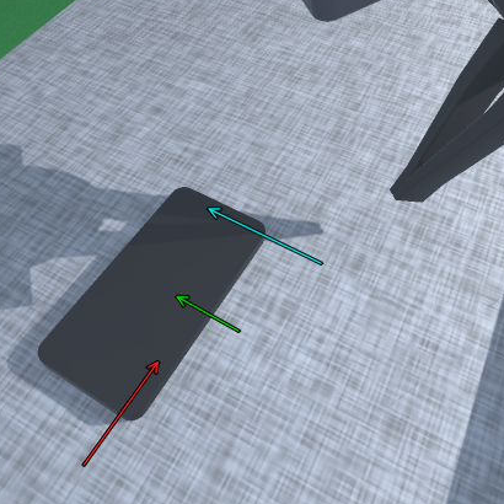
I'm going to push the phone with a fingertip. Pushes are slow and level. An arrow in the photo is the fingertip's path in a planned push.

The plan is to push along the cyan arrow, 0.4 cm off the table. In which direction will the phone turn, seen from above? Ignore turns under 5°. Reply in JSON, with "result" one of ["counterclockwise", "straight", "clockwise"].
{"result": "counterclockwise"}
